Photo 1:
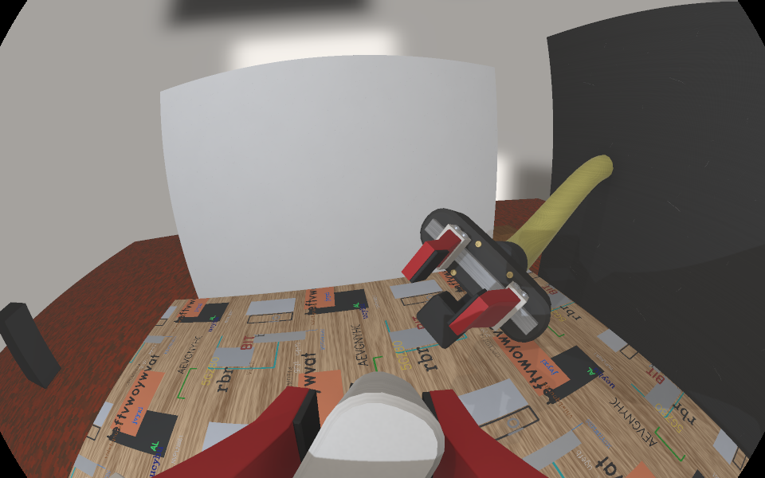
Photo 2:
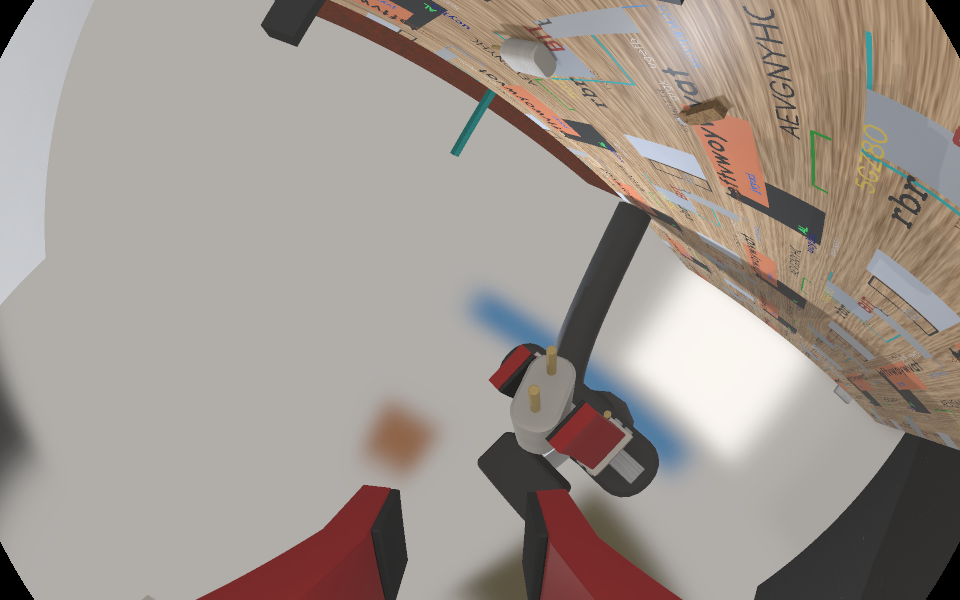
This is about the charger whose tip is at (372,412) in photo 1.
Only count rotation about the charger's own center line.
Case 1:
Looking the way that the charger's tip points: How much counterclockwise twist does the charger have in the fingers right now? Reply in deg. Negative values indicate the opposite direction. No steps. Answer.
-26
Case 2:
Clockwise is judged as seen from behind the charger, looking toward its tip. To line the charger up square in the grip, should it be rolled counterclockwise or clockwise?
Counterclockwise
